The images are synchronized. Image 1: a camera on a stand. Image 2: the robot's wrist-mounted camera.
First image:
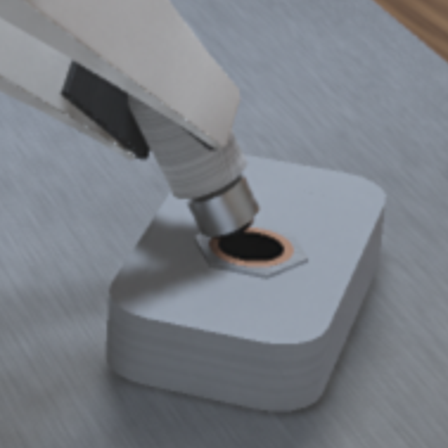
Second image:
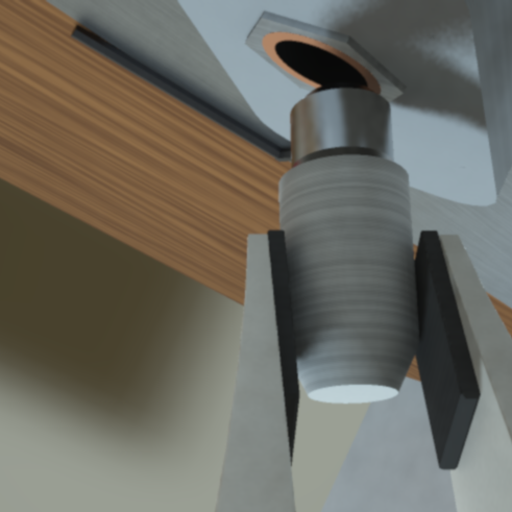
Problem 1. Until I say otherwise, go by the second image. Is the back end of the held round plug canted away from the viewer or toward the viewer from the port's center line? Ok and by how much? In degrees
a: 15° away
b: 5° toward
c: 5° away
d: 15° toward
d

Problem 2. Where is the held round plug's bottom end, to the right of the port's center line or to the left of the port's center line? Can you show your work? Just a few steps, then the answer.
Leading end at (339, 100), port at (321, 67)
Gap along the axis ≈ 3.7 mm
Pushed straight in, it lands at (349, 79)
Its miss has a component of 30.5 px to the right
Scale that way ≈ 6.44 px/mm
Offset = 30.5 / 6.44 = 4.7 mm
=> right
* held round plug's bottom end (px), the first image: (234, 227)
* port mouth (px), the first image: (251, 246)
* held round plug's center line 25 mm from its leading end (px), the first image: (190, 138)
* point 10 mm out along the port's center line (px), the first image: (253, 209)
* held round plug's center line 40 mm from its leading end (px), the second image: (350, 350)
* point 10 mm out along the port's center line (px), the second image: (294, 124)
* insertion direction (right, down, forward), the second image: [0.43, -0.90, 0.06]
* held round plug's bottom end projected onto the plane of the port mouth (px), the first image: (233, 241)
